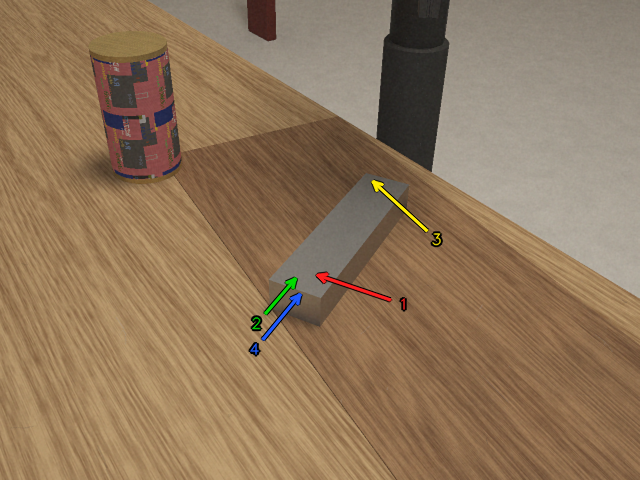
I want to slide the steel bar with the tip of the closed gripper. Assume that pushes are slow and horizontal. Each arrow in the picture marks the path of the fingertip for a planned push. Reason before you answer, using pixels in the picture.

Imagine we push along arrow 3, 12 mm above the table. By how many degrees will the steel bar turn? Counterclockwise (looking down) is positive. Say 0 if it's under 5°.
Center of mass: [345, 240]
Path: [426, 230] to [373, 182]
Looking along the push, its line passes 68 mm right of the center of mass.
Pushing on the right turns it counterclockwise.
Answer: 20
